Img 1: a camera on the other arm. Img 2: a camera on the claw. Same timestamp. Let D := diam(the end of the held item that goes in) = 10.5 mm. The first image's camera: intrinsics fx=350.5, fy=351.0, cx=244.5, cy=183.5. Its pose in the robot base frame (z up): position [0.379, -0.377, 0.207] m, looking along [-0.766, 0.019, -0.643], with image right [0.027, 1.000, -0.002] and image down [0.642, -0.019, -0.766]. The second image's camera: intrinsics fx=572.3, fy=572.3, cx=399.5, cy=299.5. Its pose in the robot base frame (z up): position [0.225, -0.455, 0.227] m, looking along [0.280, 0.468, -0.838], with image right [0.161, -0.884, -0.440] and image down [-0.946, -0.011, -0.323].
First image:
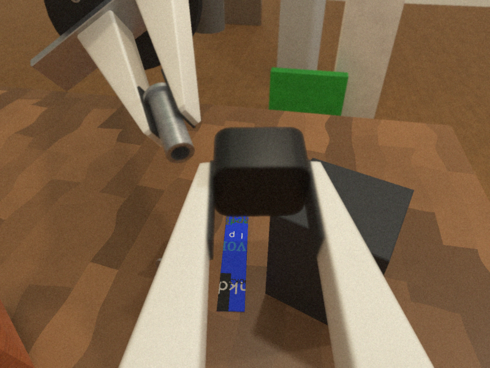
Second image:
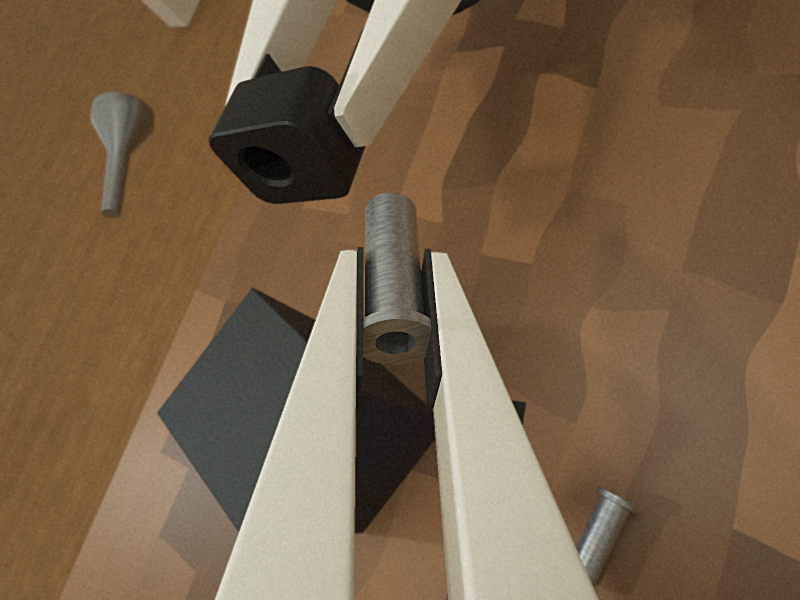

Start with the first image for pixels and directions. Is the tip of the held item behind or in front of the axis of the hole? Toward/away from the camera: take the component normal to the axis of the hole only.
behind

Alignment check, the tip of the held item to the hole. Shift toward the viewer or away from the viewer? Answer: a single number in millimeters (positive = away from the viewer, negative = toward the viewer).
-10.3

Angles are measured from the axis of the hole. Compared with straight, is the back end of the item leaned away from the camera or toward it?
Toward the camera

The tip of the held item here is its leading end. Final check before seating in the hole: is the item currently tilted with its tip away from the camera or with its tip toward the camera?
It is tilted with its tip 2° away from the camera.

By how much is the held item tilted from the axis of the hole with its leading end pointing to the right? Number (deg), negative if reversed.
19

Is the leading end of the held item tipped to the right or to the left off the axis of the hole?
right

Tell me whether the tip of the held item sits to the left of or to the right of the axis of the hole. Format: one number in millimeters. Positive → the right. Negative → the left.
-29.8
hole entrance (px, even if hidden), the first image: (267, 152)
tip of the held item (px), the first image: (180, 153)
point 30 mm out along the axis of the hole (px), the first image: (262, 95)
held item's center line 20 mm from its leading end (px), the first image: (167, 116)
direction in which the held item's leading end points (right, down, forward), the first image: [0.35, 0.76, -0.54]
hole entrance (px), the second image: (265, 167)
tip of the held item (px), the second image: (390, 212)
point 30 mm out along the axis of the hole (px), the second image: (214, 281)
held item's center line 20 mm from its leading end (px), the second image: (393, 288)
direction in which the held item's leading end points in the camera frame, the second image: [-0.04, -0.79, 0.61]
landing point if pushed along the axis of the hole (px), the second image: (400, 180)
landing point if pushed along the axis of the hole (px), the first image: (178, 170)

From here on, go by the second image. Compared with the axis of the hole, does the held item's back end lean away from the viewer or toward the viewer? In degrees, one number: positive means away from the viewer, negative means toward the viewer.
-16

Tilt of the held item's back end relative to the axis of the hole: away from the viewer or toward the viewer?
toward
